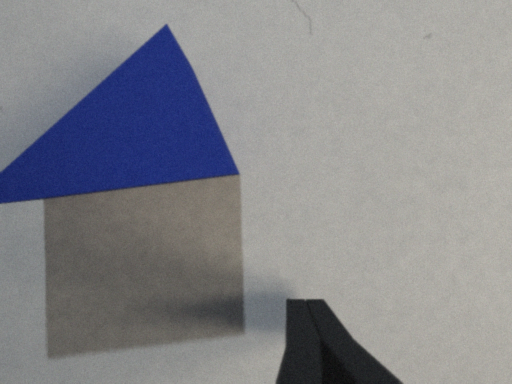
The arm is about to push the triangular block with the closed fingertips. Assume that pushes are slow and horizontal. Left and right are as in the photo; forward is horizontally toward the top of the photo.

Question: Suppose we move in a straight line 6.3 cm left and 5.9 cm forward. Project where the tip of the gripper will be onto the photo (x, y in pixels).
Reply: (104, 142)

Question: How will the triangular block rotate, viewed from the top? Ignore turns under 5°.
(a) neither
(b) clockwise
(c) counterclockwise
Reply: b
